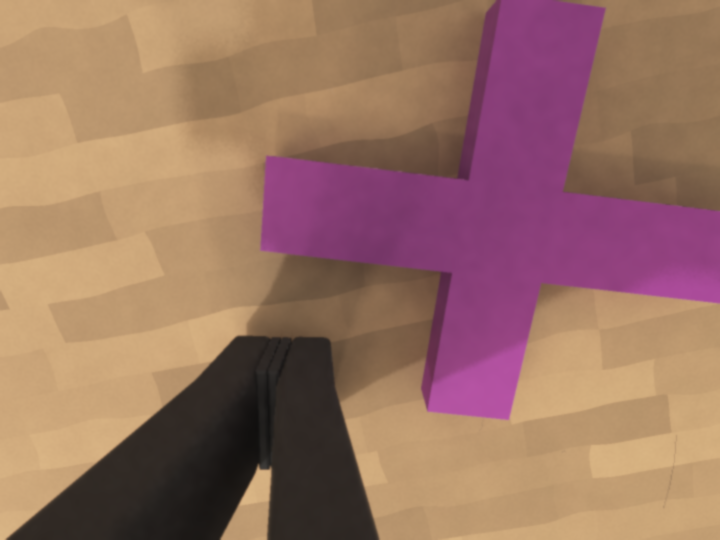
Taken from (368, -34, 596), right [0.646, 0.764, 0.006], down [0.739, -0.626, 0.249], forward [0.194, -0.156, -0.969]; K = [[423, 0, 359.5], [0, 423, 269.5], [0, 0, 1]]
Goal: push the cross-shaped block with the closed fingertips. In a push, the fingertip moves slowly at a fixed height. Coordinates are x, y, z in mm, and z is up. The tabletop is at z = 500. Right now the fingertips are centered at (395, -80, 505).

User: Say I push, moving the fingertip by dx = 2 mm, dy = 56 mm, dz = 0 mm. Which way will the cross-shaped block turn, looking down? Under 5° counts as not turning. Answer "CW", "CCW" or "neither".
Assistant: neither

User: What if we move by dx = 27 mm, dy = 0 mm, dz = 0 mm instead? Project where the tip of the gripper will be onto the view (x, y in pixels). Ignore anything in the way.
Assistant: (357, 456)
